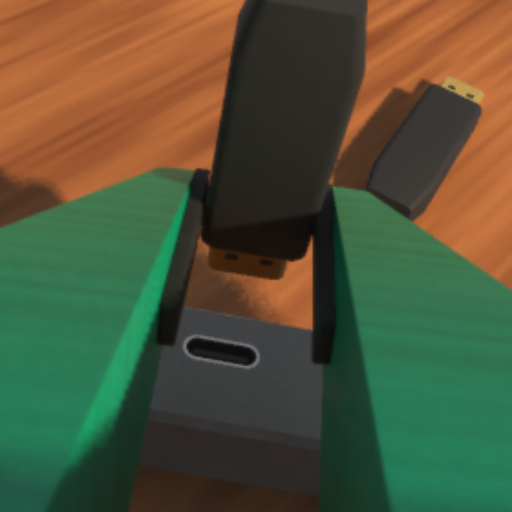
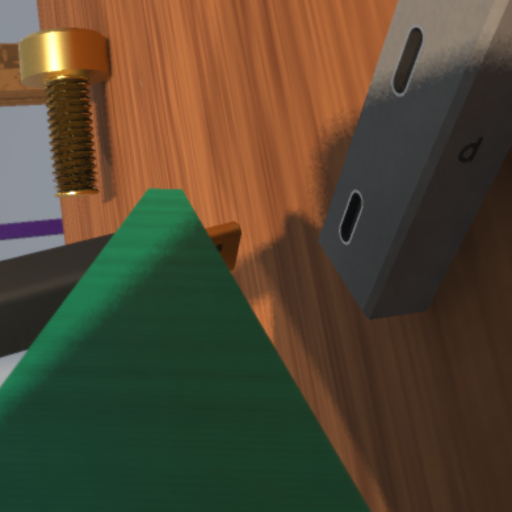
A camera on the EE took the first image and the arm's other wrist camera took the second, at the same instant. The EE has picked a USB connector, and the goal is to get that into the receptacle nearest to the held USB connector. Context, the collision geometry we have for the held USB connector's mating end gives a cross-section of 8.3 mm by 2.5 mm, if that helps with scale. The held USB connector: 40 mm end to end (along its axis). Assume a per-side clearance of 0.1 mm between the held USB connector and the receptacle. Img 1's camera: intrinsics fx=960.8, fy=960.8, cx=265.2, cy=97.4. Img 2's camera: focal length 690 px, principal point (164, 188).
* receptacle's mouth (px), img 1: (221, 351)
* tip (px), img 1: (246, 266)
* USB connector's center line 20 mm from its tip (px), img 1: (274, 148)
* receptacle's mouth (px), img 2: (351, 217)
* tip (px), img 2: (234, 246)
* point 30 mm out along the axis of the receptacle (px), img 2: (148, 239)
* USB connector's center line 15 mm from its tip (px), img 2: (129, 274)
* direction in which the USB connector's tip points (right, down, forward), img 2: [0.91, -0.21, 0.37]
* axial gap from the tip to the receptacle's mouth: 18.9 mm
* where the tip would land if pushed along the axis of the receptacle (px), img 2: (360, 231)
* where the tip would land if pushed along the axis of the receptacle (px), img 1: (217, 371)
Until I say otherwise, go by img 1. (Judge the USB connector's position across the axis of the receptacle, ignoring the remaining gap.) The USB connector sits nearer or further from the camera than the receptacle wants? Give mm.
Nearer, 2.9 mm.
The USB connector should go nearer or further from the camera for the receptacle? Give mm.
Further, 2.9 mm.
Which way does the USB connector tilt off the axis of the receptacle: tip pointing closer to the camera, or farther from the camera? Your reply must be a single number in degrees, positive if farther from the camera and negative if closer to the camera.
+9
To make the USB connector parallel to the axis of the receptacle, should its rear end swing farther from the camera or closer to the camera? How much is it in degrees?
9 deg farther
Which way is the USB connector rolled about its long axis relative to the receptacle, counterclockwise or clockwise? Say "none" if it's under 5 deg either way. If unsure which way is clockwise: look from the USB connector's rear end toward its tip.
none
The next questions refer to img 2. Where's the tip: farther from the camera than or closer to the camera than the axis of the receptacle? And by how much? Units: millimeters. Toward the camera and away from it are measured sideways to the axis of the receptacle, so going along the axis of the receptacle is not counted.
2.0 mm closer
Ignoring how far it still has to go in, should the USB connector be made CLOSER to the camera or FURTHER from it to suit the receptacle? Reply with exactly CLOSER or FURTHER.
FURTHER
